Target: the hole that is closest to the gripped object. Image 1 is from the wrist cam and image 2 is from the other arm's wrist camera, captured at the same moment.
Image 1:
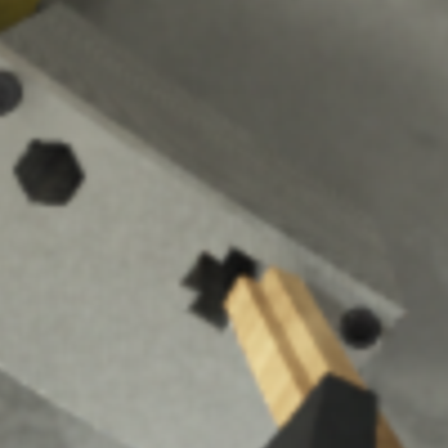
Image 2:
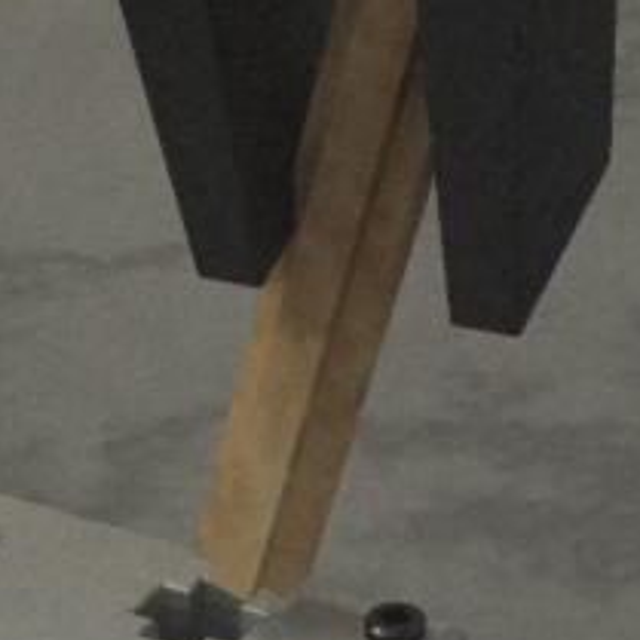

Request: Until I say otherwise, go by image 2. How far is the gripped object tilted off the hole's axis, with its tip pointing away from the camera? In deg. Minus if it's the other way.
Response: +8

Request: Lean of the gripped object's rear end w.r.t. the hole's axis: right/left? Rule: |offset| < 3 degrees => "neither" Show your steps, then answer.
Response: Tip at (250, 567)
50 mm back along its center line: (380, 113)
If it were straight, that would be at (235, 64)
The difference has a component of 141.5 px right
At about 11.47 px/mm, that's 141.5 / 11.47 = 12.3 mm
Its rear end leans asin(12.3 / 50) = 14° that way, so its tip points left
So: Right
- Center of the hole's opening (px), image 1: (228, 290)
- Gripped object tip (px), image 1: (265, 300)
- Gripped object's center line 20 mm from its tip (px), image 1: (305, 377)
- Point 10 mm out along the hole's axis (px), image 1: (226, 316)
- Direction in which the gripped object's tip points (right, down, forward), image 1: [-0.37, -0.29, 0.88]
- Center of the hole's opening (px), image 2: (198, 612)
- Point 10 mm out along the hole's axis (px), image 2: (194, 526)
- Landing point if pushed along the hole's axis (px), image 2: (251, 607)
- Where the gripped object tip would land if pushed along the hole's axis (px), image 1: (265, 288)
